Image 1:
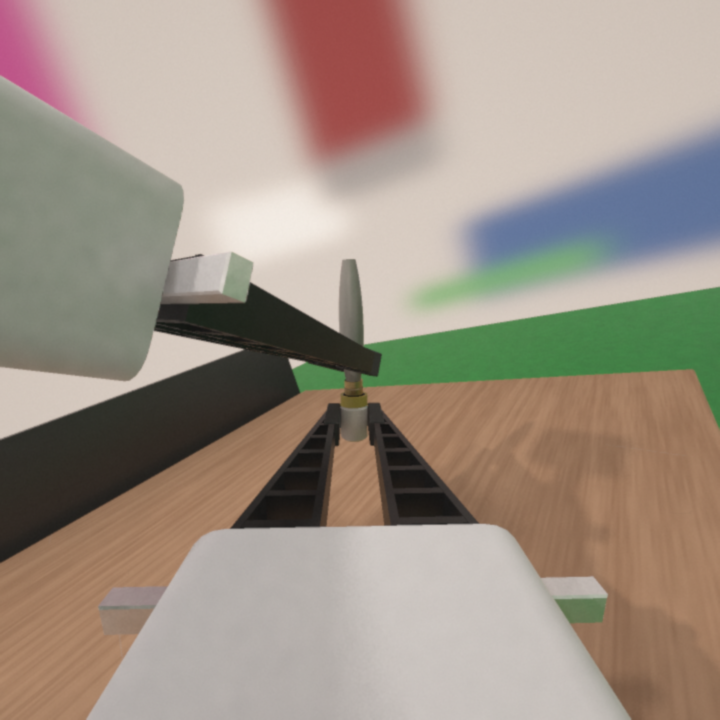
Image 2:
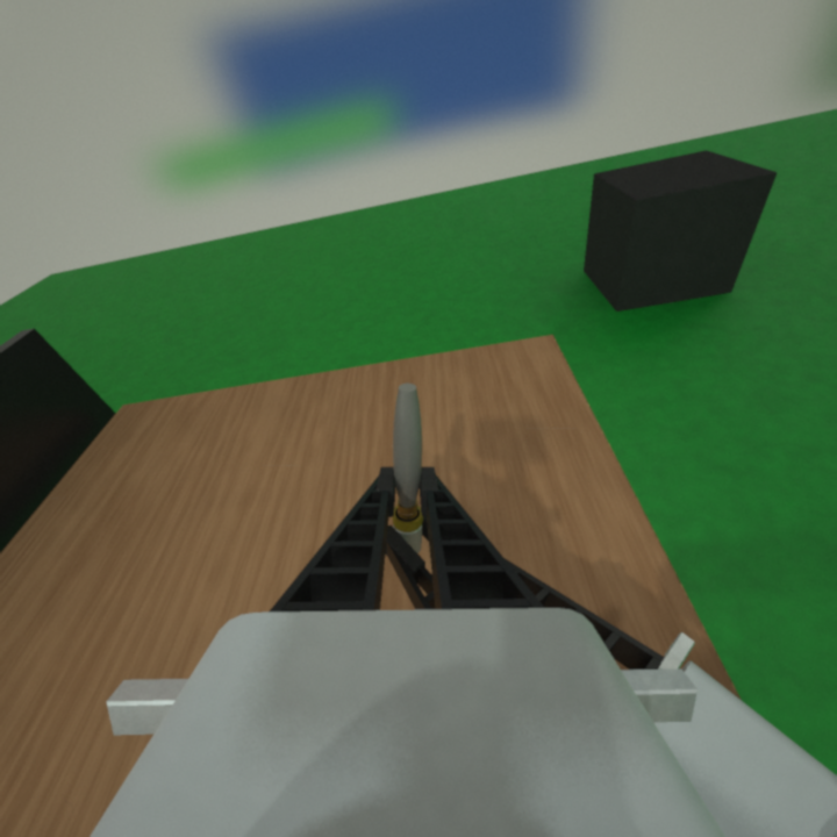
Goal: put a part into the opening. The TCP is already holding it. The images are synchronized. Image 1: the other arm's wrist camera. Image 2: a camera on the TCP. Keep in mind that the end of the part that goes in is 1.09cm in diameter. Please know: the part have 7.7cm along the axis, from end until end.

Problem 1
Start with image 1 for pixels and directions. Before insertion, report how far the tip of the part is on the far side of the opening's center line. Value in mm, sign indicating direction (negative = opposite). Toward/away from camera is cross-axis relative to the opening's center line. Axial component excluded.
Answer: -0.1
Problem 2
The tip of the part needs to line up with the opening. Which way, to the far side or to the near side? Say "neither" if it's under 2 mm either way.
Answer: neither
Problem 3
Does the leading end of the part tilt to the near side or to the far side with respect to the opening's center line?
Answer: Far side
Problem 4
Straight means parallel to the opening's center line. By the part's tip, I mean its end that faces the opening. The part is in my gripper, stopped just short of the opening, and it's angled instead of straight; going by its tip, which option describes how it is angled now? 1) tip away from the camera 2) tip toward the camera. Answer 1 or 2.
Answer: 1
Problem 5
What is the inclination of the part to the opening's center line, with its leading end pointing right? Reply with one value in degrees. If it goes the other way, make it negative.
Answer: 1
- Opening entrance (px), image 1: (353, 394)
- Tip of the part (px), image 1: (353, 393)
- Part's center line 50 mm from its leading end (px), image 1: (350, 308)
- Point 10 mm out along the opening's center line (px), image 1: (353, 377)
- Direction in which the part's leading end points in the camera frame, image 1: [0.03, 0.98, 0.20]
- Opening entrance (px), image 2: (407, 512)
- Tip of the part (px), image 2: (407, 512)
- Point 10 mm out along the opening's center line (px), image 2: (407, 498)
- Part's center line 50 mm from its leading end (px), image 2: (407, 437)
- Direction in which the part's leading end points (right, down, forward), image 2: [-0.01, 0.83, 0.55]
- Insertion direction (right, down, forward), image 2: [-0.01, 0.85, 0.52]
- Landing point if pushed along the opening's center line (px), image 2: (407, 512)
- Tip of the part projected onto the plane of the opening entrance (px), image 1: (353, 394)
